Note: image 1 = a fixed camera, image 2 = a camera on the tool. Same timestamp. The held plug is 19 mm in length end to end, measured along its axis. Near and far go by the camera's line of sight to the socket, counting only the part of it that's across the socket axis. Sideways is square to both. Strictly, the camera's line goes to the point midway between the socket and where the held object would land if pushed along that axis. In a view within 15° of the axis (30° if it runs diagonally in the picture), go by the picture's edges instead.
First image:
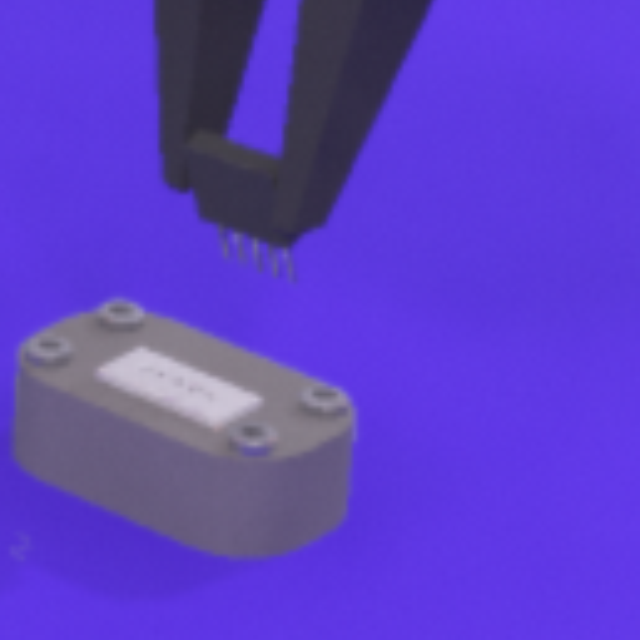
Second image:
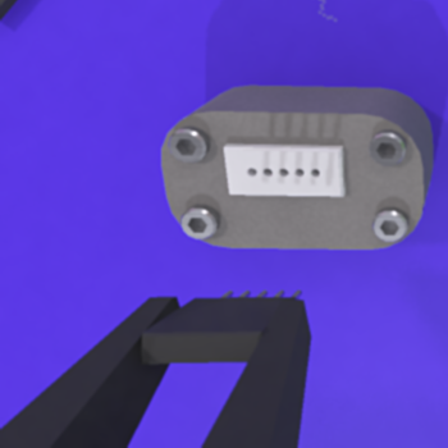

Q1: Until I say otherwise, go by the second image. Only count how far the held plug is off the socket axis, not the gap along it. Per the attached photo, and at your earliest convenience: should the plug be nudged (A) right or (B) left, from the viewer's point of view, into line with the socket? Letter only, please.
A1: B

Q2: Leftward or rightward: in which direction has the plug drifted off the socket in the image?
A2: Rightward

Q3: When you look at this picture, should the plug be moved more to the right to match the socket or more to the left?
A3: left

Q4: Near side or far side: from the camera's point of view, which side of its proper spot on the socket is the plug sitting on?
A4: Far side

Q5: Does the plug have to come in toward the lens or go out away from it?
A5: in

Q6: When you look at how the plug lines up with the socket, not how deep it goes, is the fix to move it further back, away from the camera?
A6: No

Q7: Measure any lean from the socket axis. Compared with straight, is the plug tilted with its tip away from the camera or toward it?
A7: It's tilted with its tip away from the camera.

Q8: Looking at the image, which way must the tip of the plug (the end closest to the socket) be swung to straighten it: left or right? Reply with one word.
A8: left

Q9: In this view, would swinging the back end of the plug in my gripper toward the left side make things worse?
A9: Yes

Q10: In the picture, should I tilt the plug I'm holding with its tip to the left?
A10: Yes
